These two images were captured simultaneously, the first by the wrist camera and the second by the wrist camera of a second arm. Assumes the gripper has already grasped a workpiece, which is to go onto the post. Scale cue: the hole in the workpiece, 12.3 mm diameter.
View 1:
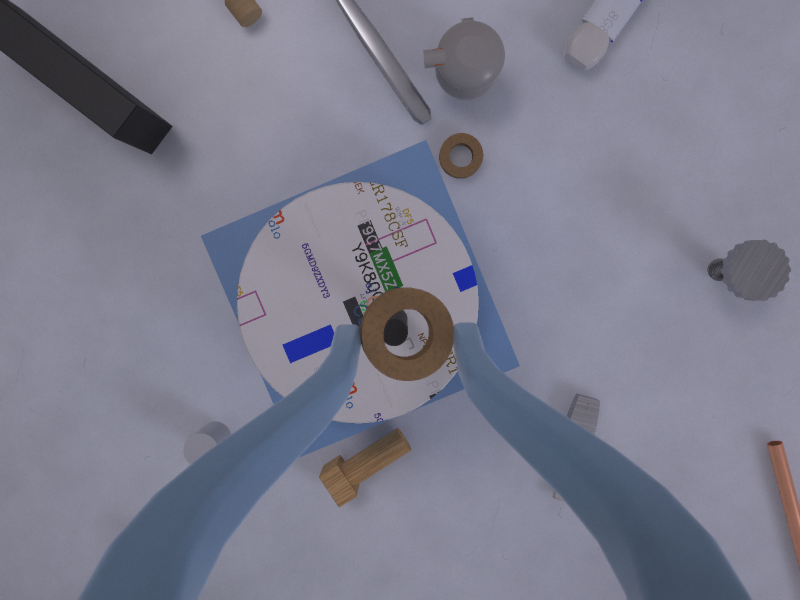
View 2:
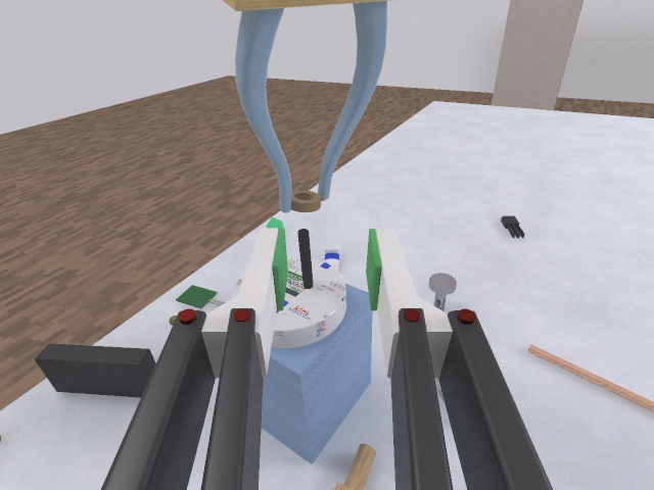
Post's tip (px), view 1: (394, 332)
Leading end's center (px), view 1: (404, 332)
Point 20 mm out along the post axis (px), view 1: (392, 340)
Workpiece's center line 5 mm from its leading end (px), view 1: (407, 334)
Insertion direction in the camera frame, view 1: [0.01, -0.05, 1.00]
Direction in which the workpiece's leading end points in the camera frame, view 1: [-0.14, -0.05, 0.99]
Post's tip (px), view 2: (303, 231)
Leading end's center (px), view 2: (303, 205)
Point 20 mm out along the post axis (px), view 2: (300, 205)
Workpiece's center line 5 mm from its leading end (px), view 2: (303, 198)
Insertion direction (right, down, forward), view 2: [0.05, 0.83, 0.55]
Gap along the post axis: 17.8 mm
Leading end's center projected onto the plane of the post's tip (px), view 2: (305, 229)
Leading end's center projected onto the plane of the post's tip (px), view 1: (404, 325)

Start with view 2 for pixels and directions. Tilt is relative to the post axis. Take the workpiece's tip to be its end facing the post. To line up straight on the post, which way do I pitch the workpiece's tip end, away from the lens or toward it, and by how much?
Away from the lens, 4°

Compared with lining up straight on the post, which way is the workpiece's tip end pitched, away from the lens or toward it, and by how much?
Toward the lens, 4°

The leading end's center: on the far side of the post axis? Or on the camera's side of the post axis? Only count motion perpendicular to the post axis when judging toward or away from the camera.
Far side

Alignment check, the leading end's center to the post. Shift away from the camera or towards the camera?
Towards

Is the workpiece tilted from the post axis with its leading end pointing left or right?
Left

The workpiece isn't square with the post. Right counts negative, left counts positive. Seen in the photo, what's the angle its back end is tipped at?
-7°

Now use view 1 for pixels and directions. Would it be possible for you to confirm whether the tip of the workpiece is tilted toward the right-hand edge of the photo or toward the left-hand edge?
It is tilted toward the left-hand edge.

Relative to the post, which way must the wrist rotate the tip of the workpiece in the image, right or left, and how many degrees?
Right, 9 degrees
